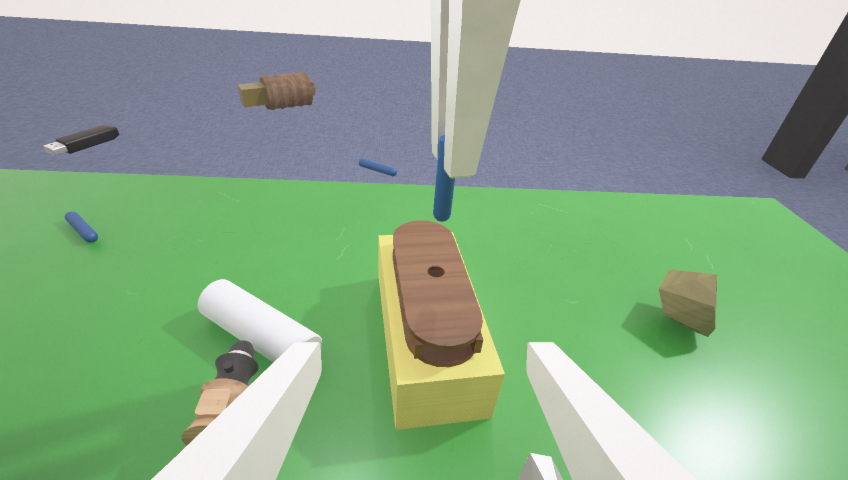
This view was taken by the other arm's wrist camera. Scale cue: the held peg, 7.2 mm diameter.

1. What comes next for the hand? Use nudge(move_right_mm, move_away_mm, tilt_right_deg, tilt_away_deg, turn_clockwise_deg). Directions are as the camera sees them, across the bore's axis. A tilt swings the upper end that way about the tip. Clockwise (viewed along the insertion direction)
nudge(0.0, 0.0, 0, 0, 0)
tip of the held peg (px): [441, 220]
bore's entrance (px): [435, 271]
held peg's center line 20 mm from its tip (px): [445, 175]
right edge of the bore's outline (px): [444, 272]
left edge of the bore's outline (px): [427, 270]
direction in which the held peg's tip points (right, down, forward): [-0.06, 0.81, 0.59]
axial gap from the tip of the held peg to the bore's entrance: 27.2 mm
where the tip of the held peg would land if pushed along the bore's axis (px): [435, 271]
